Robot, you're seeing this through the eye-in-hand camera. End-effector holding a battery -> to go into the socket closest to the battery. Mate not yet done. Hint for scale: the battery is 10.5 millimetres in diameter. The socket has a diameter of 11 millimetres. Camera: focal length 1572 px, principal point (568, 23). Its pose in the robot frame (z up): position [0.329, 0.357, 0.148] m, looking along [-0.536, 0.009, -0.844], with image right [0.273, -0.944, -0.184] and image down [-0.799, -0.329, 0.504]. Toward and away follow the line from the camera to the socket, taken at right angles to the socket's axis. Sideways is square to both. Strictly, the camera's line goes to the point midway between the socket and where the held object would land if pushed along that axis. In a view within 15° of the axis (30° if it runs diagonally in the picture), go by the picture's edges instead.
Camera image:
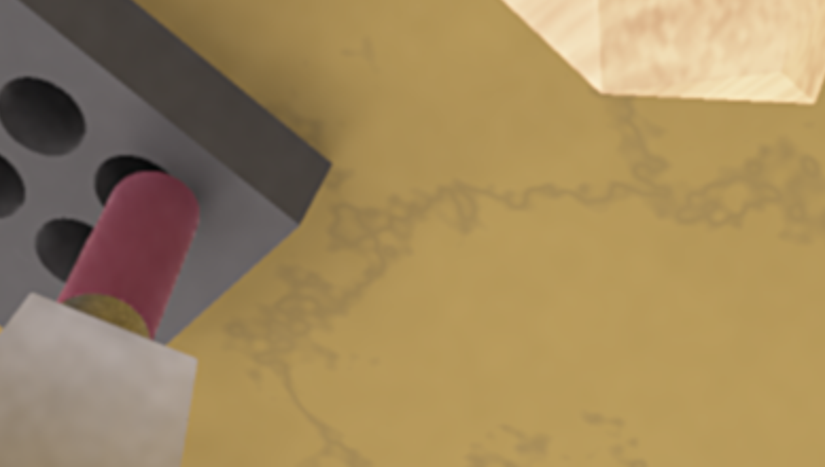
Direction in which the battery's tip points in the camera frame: [-0.02, -0.39, 0.92]
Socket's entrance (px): (138, 193)
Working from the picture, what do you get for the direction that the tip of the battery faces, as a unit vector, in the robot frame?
[-0.19, 0.15, -0.97]
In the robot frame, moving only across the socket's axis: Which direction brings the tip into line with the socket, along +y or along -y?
+y
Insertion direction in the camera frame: [0.18, -0.50, 0.84]
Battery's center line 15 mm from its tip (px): (123, 279)
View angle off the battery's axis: 32 degrees
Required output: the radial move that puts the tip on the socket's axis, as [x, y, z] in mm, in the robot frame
[0.4, 2.7, 0.0]
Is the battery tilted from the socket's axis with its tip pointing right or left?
Left
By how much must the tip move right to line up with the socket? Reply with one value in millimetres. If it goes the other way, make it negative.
-2.7
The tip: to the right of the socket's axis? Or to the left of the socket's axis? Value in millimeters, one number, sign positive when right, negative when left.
2.7
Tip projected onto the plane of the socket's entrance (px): (159, 203)
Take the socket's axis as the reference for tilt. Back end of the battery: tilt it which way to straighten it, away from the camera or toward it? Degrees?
Away from the camera, 13°
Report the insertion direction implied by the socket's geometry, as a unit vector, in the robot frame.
[0.00, 0.00, -1.00]
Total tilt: 14 degrees
